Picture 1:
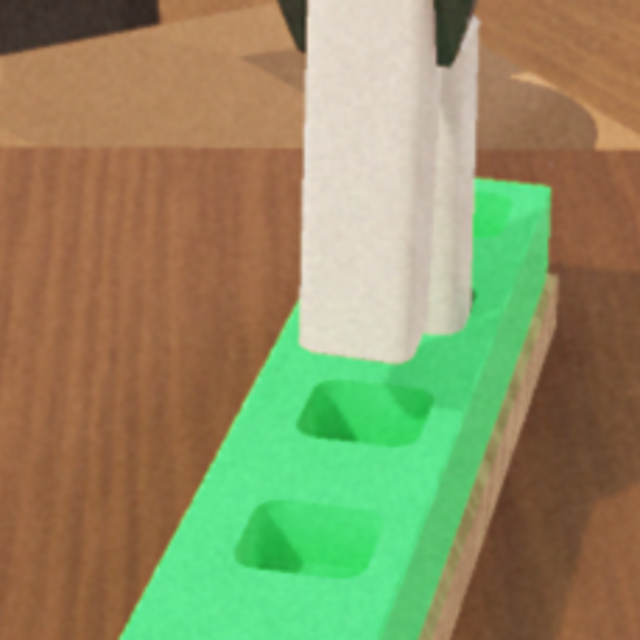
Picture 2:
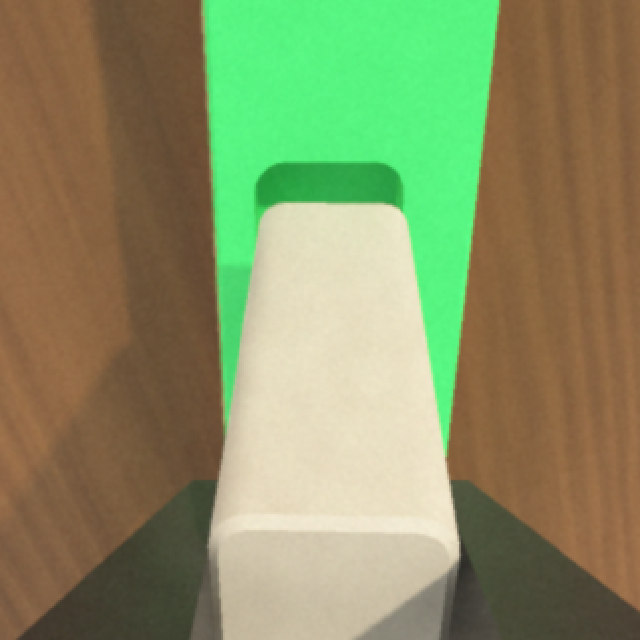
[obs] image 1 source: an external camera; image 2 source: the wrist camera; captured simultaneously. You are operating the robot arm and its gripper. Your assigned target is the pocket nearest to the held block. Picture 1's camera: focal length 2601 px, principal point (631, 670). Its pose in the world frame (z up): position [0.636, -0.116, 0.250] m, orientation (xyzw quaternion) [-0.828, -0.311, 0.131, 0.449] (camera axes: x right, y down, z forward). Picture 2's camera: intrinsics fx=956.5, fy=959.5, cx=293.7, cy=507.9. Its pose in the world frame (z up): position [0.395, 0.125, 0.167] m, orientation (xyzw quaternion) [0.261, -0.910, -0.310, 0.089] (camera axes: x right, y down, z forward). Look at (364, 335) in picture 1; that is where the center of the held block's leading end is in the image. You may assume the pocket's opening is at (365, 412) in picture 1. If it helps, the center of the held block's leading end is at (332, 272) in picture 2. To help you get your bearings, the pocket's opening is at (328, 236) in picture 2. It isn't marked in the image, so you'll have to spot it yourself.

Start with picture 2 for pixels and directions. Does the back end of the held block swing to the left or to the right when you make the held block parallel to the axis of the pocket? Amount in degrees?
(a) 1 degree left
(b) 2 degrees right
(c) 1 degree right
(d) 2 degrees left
b

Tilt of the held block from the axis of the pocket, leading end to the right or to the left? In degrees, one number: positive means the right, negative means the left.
2

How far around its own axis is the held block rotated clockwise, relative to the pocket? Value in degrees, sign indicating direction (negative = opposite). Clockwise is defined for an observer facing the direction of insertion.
0

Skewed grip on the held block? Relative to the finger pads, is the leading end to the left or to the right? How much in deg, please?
2 degrees right

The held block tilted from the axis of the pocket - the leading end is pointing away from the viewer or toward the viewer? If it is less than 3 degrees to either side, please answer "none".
none

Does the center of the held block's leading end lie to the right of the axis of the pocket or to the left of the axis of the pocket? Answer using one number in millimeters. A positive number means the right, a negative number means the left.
0.2

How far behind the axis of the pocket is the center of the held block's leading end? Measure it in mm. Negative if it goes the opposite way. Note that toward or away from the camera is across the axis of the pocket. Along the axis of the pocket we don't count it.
-1.2

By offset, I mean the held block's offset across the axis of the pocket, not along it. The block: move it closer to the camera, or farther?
Farther
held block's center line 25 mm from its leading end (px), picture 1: (370, 197)
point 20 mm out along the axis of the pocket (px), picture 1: (366, 307)
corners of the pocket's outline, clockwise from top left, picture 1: (318, 376), (438, 390), (415, 449), (289, 435)
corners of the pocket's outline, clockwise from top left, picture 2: (253, 162), (407, 162), (396, 304), (257, 304)
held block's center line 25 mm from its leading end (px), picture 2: (332, 366)
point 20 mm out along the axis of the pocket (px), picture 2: (333, 296)
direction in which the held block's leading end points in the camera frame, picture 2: [0.03, -0.61, 0.79]
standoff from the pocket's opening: 15.4 mm
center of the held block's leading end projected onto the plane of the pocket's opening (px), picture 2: (329, 228)
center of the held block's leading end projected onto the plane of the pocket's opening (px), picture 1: (364, 415)
